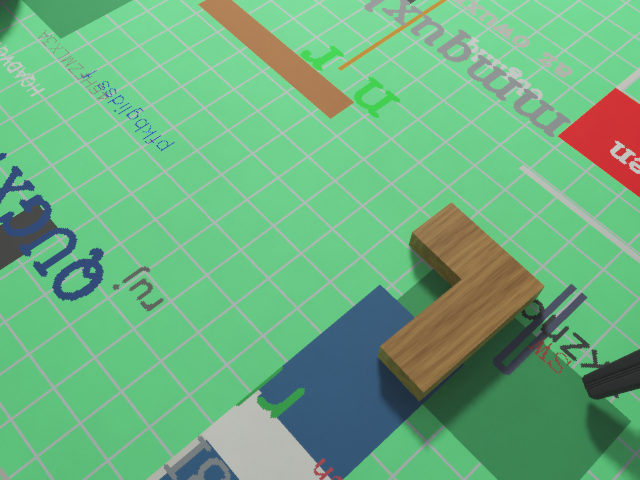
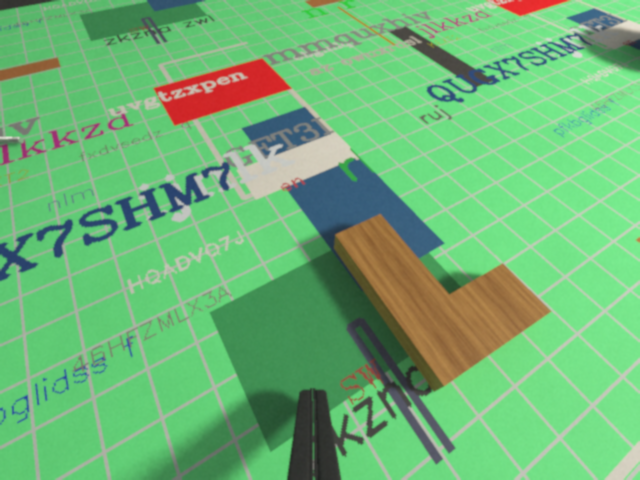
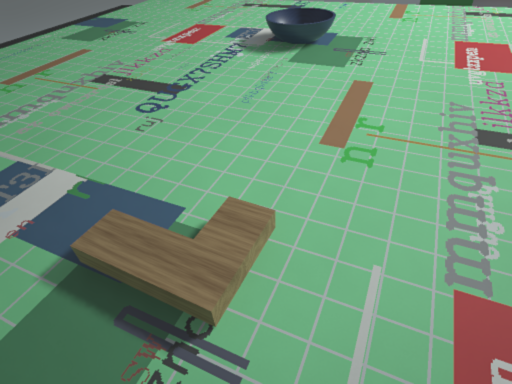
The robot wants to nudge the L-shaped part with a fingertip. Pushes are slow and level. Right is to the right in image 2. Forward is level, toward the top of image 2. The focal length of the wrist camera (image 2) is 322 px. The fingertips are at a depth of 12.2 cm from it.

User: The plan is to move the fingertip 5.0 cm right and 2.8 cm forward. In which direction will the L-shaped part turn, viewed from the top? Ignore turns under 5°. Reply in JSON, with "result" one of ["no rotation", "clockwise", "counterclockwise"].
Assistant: {"result": "counterclockwise"}
